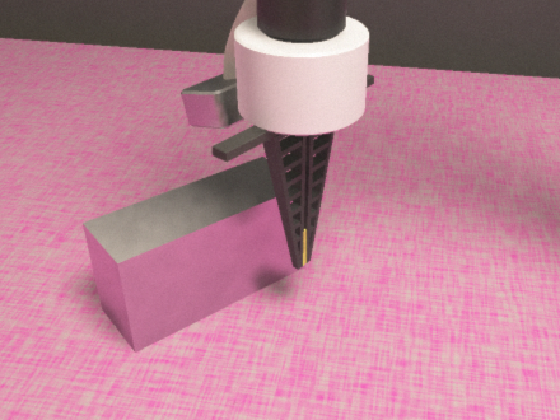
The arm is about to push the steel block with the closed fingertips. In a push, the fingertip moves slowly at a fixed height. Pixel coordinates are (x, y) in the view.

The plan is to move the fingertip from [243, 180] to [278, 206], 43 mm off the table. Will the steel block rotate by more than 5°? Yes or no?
Yes
